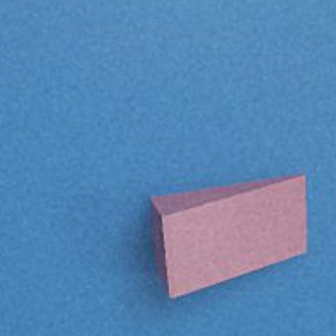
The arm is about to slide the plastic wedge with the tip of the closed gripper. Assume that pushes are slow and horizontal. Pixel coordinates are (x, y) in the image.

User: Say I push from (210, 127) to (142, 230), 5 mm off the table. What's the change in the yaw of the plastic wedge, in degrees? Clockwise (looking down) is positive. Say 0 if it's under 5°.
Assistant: -35
